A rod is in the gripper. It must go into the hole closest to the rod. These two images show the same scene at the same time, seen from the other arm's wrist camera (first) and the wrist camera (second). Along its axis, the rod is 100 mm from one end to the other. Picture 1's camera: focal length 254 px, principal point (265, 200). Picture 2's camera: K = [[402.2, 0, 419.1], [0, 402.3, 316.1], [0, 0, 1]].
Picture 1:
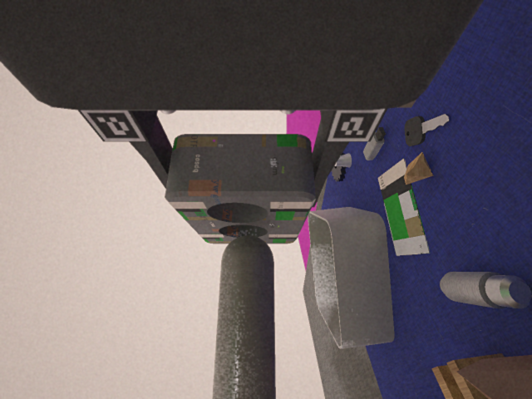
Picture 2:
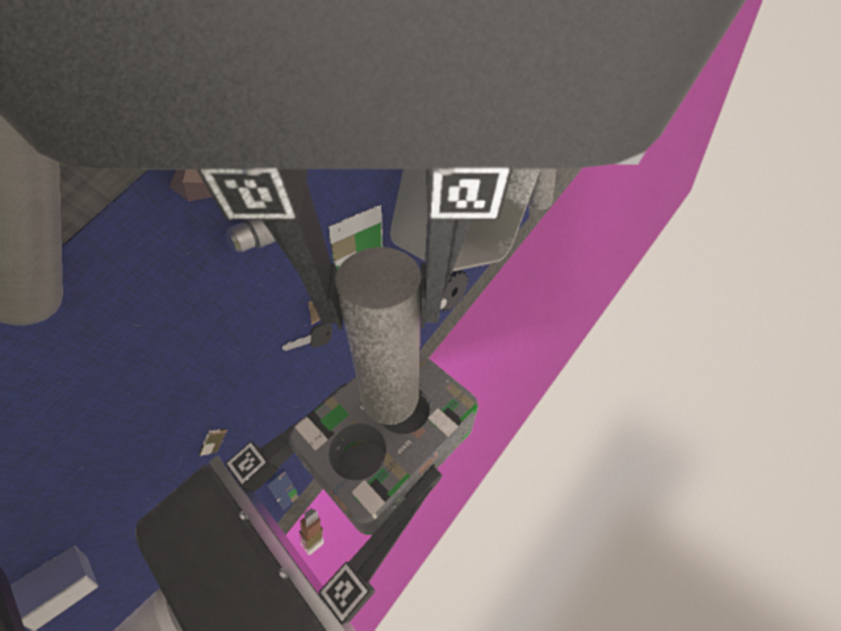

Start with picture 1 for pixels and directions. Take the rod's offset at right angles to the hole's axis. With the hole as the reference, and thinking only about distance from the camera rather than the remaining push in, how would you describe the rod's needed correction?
Further from the camera
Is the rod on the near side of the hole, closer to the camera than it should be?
Yes
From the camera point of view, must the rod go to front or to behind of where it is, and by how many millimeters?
To behind, 5.9 mm
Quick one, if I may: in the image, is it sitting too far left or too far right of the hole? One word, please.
right
